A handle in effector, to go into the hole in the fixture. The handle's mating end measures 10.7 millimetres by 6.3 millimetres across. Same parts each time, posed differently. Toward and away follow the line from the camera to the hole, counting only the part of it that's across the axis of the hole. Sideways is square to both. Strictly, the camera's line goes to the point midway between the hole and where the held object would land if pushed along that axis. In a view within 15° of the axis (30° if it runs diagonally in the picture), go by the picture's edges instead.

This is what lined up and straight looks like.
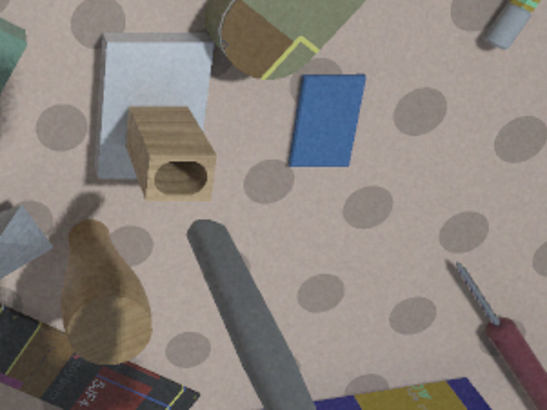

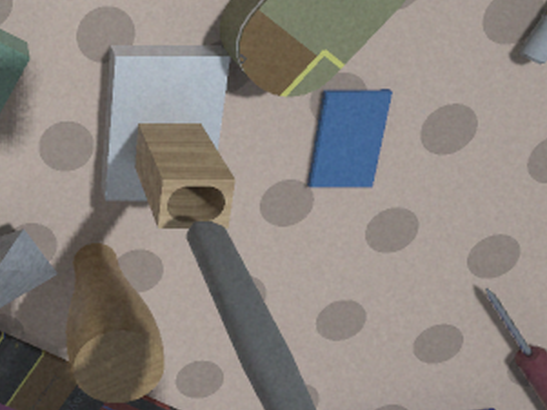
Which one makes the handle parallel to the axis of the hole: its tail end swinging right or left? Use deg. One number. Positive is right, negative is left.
0

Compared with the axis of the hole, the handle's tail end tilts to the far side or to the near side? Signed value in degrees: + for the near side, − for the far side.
0

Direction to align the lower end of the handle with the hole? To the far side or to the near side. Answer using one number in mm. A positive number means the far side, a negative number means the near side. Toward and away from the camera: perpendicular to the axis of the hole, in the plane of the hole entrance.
-2.1

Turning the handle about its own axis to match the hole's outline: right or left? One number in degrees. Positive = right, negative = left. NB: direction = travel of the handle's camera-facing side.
0
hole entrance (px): [196, 204]

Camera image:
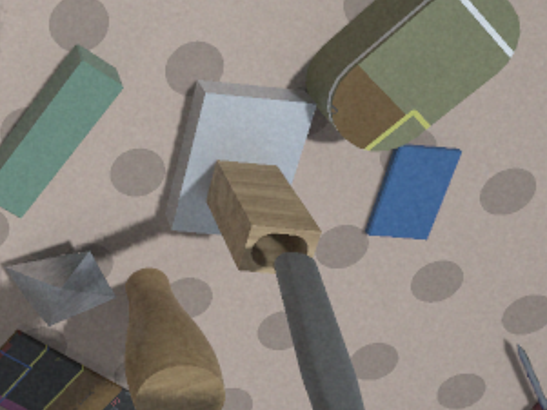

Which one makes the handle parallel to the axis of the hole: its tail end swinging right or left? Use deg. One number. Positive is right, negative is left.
6

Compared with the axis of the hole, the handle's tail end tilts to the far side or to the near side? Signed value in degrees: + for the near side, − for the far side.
13

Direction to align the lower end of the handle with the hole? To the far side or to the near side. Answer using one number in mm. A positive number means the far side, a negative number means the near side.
2.5

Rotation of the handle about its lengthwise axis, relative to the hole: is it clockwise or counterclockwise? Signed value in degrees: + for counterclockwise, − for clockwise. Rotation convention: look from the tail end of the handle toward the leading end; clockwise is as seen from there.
6
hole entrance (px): [279, 251]

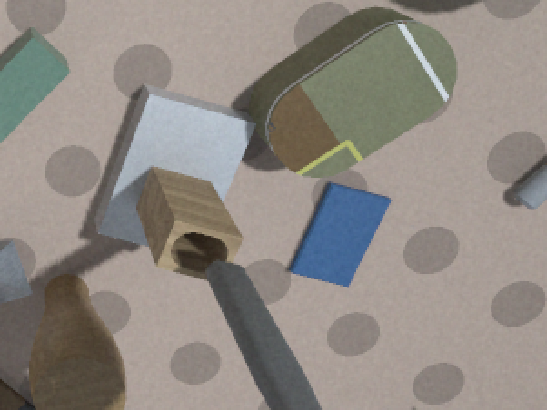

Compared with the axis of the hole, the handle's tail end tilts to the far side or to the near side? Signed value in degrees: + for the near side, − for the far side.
5

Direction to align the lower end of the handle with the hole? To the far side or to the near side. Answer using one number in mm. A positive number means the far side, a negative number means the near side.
-4.5

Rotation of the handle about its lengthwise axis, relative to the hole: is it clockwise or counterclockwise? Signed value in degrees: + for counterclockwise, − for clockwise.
9
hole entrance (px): [199, 252]

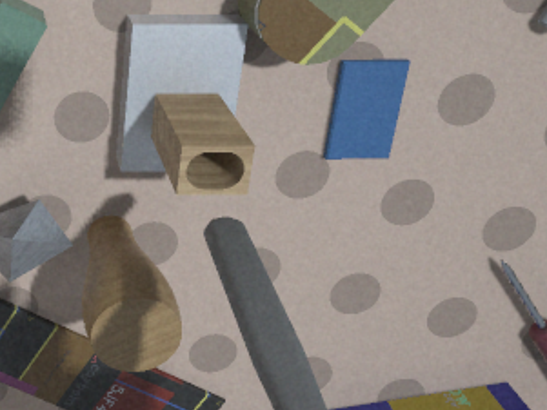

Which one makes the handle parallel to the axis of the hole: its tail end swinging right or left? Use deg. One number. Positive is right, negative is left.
2

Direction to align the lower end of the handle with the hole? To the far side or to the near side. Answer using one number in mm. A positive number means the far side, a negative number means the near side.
-8.2

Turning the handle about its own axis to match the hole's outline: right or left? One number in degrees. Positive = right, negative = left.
13
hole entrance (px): [215, 170]

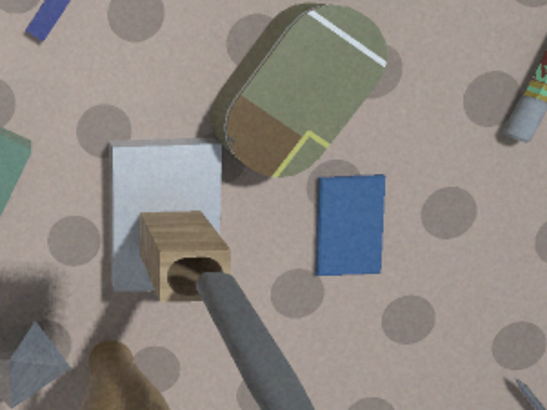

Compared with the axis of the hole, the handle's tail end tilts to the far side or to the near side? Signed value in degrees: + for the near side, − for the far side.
-2

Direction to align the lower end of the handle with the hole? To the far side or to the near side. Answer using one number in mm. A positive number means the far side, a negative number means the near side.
0.5

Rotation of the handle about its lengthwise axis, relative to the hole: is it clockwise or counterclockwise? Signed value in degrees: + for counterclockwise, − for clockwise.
-3
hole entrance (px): [195, 276]

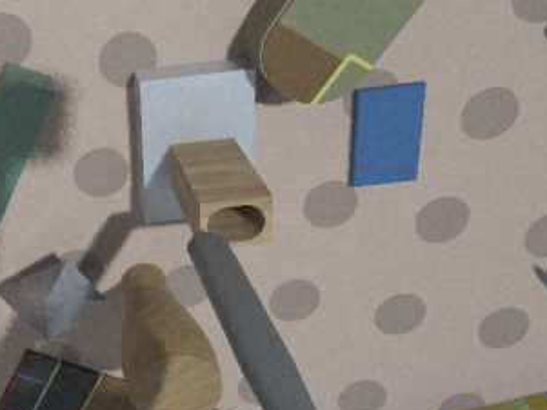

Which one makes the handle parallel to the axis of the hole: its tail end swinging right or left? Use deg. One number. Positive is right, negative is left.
-1

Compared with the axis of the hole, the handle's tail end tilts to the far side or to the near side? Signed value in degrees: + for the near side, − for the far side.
2

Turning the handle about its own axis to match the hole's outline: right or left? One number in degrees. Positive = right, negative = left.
0
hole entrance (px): [236, 224]

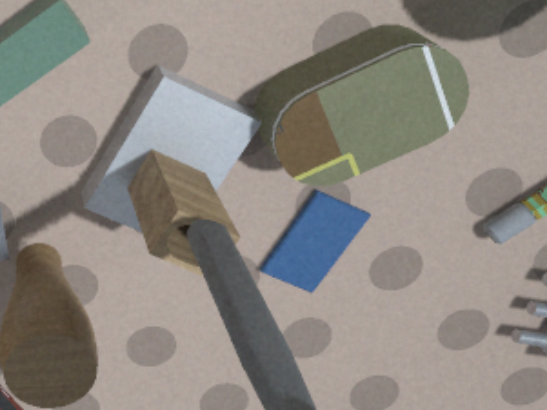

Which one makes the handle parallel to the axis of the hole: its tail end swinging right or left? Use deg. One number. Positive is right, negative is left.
0

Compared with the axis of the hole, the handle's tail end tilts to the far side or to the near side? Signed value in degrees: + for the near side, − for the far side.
0

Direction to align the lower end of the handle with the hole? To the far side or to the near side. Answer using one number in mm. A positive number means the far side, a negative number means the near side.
6.3

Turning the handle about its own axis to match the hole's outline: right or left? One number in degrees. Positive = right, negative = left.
25
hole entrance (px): [194, 245]
